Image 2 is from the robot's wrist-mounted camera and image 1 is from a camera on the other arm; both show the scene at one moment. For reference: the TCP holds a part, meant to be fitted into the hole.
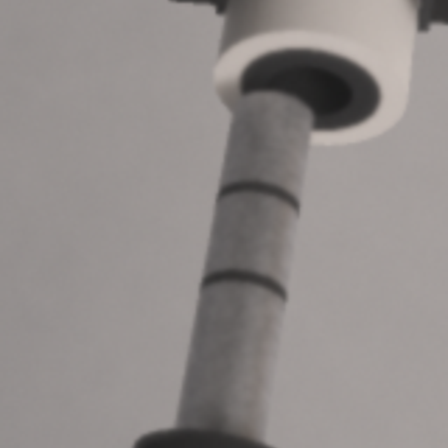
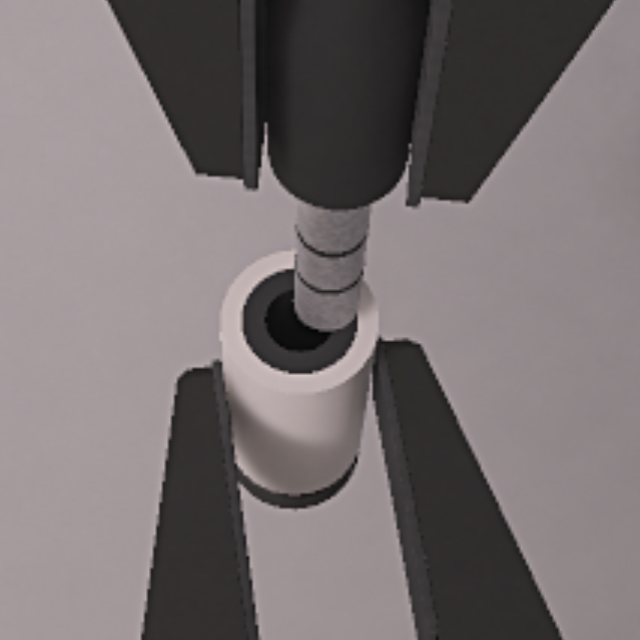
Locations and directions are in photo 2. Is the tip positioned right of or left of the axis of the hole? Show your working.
Tip at x=326, y=304, hole at x=299, y=320
Gap along the axis ≈ 1.3 mm
Pushed straight in, it lands at x=325, y=310
Its miss has a component of 25.2 px right
Scale that way ≈ 10.28 px/mm
Offset = 25.2 / 10.28 = 2.5 mm
Answer: right
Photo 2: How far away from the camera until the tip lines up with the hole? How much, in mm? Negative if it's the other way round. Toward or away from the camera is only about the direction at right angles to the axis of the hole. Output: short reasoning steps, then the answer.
Photo 2: tip at x=326, y=304, hole at x=299, y=320
Photo 1: tip at x=274, y=105, hole at x=310, y=90
Let g be the gap along the axis, d the offset away from photo 2's camera, and s the offset to the right in photo 2
s ≈ 2.5 mm
In photo 2 it looks 1.6 mm out along the axis: 0.41 g + 0.91 d - 0.02 s = 1.6
In photo 1 it looks 1.5 mm out along the axis: 0.82 g + 0.56 d - 0.09 s = 1.5
Solving: g = 1.2 mm, d = 1.3 mm
Answer: -1.3
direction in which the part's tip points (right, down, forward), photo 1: [0.16, -0.80, 0.58]
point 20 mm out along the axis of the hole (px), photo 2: x=304, y=225
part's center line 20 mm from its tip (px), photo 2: x=333, y=207
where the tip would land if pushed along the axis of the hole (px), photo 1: x=276, y=92
